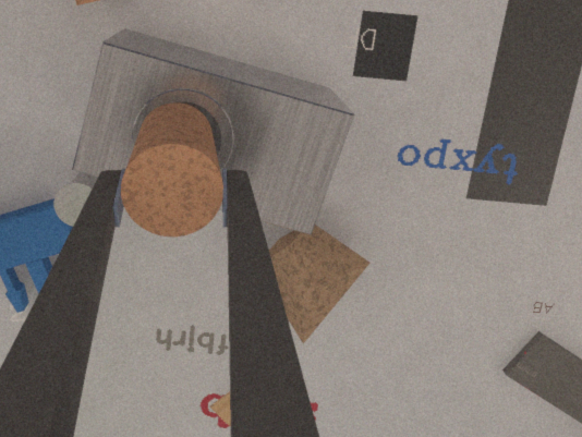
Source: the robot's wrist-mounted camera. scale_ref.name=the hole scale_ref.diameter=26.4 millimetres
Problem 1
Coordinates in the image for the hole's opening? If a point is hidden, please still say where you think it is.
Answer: (182,139)
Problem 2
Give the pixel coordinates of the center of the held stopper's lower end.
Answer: (176,137)
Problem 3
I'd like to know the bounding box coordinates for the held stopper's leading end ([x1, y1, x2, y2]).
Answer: [139, 103, 212, 170]
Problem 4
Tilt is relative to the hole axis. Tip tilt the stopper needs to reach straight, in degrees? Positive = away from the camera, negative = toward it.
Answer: +4°
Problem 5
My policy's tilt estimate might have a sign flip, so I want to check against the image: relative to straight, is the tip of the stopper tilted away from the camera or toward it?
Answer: The tip is tilted toward the camera.
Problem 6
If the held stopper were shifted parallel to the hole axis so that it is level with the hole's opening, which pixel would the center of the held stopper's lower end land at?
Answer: (177,132)
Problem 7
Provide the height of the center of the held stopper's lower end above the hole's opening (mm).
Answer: 5.9 mm
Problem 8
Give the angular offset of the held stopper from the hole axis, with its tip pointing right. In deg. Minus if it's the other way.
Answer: -4
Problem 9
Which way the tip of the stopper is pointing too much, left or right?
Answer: It points too much to the left.
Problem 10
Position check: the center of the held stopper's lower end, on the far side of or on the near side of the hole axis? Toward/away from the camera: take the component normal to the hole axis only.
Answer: near side
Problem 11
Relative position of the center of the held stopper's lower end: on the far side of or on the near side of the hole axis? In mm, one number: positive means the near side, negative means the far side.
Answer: +1.9
